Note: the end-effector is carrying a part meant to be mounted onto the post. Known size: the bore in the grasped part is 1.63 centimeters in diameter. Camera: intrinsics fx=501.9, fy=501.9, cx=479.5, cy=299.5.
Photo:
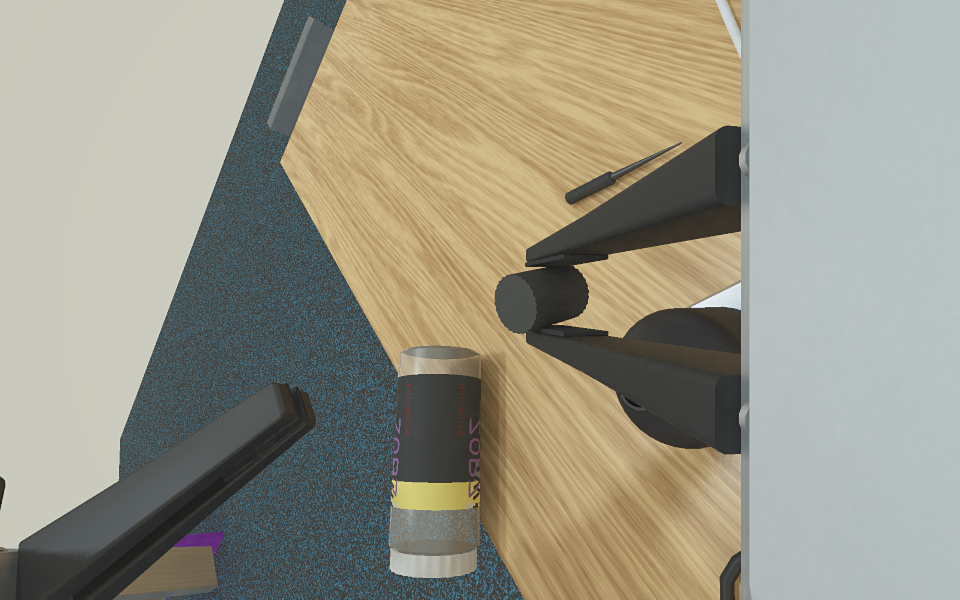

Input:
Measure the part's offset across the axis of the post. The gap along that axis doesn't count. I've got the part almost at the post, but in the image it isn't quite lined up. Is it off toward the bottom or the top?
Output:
top
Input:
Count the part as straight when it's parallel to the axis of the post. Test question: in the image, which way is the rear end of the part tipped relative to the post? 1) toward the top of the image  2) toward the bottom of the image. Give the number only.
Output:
2
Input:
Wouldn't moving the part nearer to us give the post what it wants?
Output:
Yes
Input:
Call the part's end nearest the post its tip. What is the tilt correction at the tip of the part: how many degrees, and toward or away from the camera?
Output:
10.1° away from the camera
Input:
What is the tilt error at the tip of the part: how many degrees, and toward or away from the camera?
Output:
10.1° toward the camera
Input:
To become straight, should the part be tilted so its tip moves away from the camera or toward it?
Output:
It should be tilted so its tip moves away from the camera.
